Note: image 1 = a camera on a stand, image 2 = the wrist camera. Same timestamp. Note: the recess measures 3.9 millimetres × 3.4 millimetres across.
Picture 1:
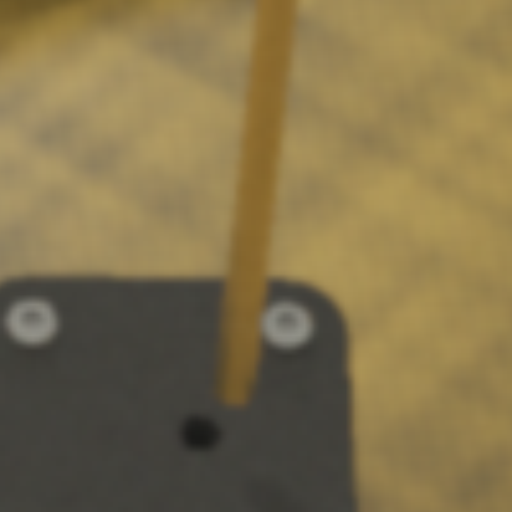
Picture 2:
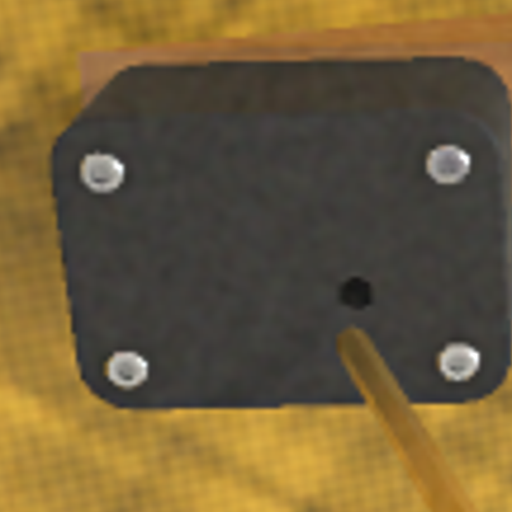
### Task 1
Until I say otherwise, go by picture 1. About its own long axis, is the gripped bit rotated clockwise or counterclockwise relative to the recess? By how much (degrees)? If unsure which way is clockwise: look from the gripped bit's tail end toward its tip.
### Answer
Can't tell exactly from this view: probably between 18° clockwise and 16° counterclockwise. I'd look again from closer, or from another side.

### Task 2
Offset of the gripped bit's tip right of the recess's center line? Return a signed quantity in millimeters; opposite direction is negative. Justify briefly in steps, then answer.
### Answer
Tip at (233, 395), recess at (200, 433)
Gap along the axis ≈ 6.5 mm
Pushed straight in, it lands at (226, 432)
Its miss has a component of 26.0 px right
Scale that way ≈ 11.91 px/mm
Offset = 26.0 / 11.91 = 2.2 mm
=> 2.2

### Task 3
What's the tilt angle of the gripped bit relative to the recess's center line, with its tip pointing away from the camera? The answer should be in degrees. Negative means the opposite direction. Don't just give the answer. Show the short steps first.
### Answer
Tip at (233, 395)
30 mm back along its center line: (265, 113)
If it were straight, that would be at (265, 217)
The difference has a component of 115.4 px farther from the camera
At about 10.69 px/mm, that's 115.4 / 10.69 = 10.8 mm
Its tail end leans asin(10.8 / 30) = 21° that way, so its tip points closer to the camera
=> -21
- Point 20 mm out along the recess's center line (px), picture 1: (219, 318)
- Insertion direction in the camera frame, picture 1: [-0.01, 0.46, 0.89]
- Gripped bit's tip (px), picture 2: (350, 340)
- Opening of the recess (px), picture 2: (356, 293)
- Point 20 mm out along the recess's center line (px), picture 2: (328, 382)
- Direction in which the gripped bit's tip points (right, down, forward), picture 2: [-0.36, -0.33, 0.87]
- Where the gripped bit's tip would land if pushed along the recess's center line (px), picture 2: (358, 313)
